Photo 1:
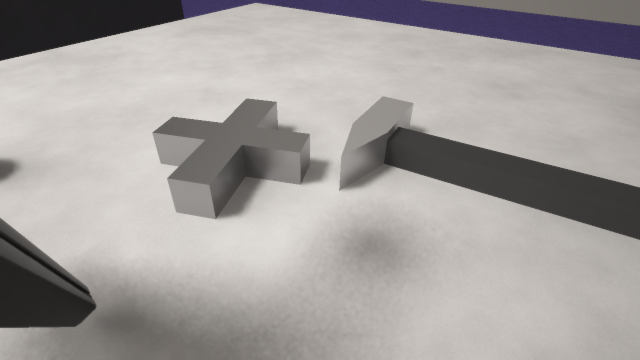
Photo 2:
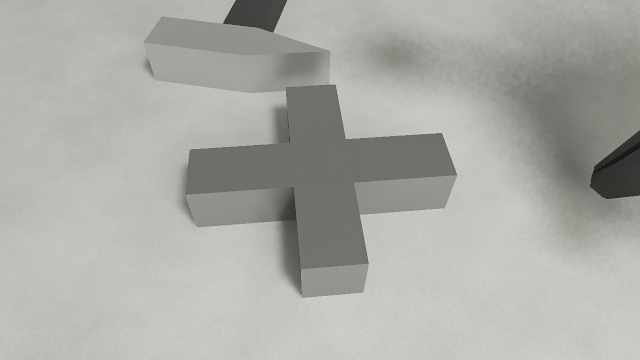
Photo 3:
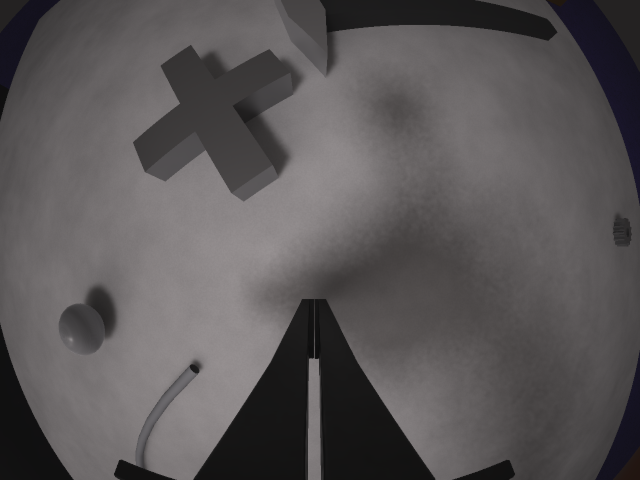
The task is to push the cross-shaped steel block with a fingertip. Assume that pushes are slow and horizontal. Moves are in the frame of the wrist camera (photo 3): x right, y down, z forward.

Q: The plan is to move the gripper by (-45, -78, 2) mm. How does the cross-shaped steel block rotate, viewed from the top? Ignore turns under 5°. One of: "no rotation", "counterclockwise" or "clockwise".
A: no rotation
